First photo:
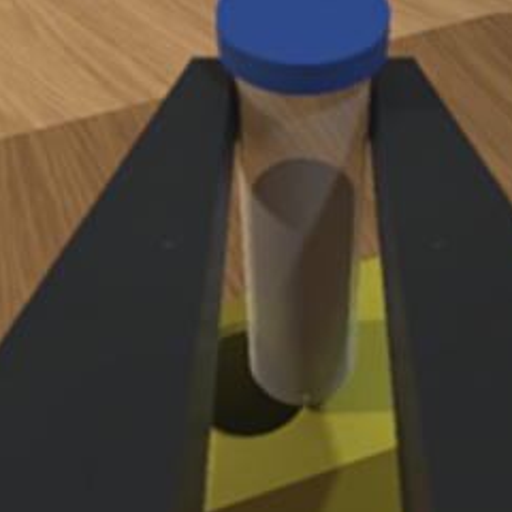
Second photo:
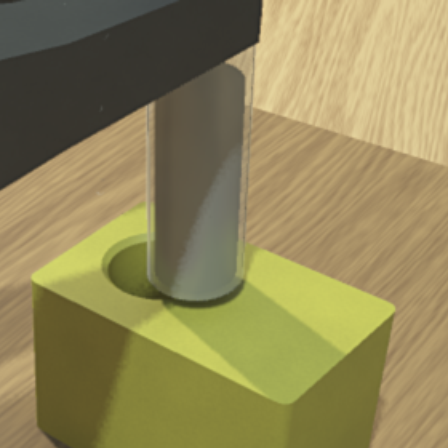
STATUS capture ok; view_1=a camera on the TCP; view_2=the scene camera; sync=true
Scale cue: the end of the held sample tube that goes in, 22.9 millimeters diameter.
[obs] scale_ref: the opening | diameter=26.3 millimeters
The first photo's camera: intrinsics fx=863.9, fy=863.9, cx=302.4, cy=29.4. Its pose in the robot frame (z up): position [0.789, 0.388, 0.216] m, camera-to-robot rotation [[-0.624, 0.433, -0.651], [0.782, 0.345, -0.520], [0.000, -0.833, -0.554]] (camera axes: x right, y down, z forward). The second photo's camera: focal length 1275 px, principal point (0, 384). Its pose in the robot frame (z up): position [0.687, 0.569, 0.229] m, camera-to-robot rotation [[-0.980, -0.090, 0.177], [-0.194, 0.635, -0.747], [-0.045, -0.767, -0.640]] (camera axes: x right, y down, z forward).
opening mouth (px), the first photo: (250, 376)
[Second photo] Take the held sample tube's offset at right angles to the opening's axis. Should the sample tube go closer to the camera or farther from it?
Farther
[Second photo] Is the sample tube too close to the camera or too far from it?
Too close
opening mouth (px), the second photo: (161, 264)
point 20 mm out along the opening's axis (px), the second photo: (164, 195)
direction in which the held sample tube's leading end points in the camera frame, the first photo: [0.00, 0.81, 0.59]
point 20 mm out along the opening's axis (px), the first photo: (247, 316)
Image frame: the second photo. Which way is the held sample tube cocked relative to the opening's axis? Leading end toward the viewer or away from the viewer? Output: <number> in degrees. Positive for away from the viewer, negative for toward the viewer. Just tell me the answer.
1
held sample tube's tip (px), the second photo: (195, 274)
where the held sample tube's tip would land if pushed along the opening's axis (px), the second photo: (194, 285)
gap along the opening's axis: 3.1 mm
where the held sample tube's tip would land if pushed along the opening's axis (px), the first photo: (302, 367)
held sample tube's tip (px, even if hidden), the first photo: (302, 358)
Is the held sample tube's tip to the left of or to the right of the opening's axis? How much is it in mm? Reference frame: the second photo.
right, 8.3 mm
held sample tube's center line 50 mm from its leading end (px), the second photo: (199, 86)
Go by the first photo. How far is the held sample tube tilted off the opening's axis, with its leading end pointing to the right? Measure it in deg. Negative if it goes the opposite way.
0
